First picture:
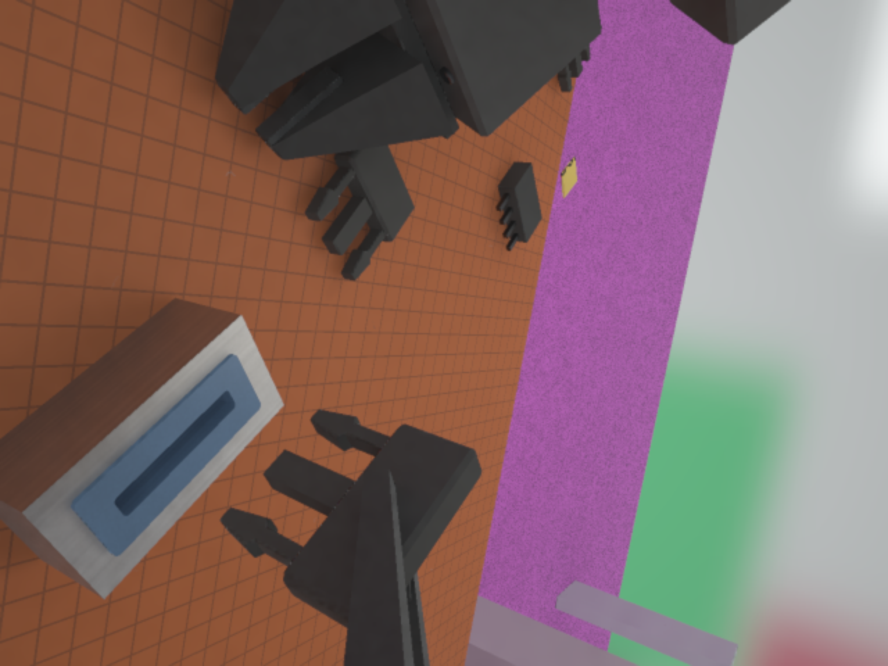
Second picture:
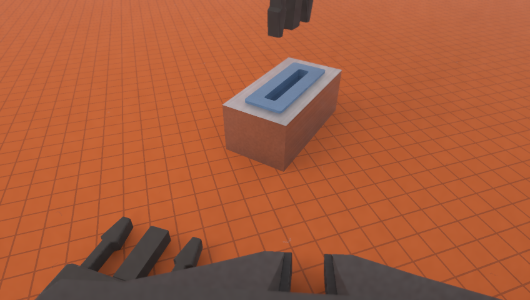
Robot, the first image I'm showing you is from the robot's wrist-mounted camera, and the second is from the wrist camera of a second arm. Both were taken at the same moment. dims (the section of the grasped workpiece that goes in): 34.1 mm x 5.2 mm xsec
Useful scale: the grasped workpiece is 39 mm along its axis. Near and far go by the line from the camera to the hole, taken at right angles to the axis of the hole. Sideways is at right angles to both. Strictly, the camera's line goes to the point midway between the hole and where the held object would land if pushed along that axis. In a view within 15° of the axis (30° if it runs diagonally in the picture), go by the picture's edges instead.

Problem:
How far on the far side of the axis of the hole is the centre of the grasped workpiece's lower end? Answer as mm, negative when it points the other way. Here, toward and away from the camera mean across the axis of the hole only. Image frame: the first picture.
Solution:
+0.3
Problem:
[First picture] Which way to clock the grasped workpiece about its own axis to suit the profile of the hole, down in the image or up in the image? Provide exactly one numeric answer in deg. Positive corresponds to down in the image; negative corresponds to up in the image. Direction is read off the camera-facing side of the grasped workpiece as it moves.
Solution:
-3
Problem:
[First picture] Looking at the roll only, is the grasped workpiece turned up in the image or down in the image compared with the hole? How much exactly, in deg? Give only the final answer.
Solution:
3 degrees down
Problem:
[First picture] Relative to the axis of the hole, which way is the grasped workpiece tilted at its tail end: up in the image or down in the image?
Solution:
Down
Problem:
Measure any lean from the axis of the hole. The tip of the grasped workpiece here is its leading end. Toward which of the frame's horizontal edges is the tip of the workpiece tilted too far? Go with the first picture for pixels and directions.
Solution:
Toward the top edge
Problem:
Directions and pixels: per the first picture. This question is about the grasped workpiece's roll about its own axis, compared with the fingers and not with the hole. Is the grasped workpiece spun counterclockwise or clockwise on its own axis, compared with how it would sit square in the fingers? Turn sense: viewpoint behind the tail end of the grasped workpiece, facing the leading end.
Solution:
Counterclockwise
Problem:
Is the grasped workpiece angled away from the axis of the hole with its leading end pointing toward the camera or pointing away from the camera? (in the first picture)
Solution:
Away
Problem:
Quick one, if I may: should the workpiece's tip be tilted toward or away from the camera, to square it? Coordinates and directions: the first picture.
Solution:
Toward
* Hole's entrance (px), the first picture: [179, 449]
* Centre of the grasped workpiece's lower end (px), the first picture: [276, 468]
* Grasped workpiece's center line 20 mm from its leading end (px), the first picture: [347, 501]
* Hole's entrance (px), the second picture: [288, 83]
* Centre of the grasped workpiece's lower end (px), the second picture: [290, 27]
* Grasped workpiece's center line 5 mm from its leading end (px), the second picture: [291, 14]
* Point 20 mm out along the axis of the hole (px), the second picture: [290, 41]
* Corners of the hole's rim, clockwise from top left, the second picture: [263, 97], [299, 68], [309, 71], [275, 101]
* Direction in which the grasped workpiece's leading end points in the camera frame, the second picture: [-0.06, 0.81, 0.58]
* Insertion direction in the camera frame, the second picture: [-0.01, 0.79, 0.61]
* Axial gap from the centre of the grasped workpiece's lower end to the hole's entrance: 27.2 mm
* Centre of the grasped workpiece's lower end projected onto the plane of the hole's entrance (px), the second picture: [287, 87]
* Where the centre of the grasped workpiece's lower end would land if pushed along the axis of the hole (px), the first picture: [189, 433]
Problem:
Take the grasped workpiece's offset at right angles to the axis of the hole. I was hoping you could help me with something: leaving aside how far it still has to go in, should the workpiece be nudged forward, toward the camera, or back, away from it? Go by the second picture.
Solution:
back
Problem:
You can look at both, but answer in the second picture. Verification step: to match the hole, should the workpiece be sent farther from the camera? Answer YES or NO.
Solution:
YES
